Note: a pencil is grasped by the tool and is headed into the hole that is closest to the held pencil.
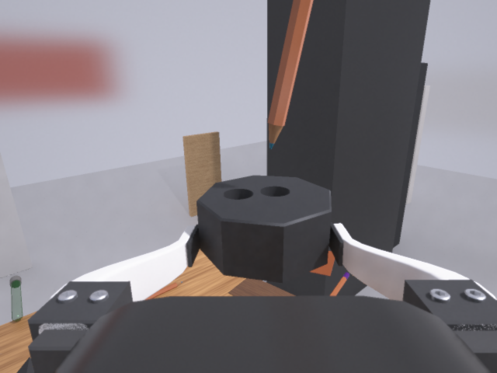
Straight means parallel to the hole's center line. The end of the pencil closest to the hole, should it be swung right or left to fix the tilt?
It should be swung right.
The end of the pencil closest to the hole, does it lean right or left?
It leans left.
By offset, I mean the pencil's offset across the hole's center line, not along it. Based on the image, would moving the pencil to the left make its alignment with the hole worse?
Yes
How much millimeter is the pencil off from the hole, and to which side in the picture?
2.2 mm to the left
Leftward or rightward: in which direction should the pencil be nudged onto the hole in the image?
Rightward
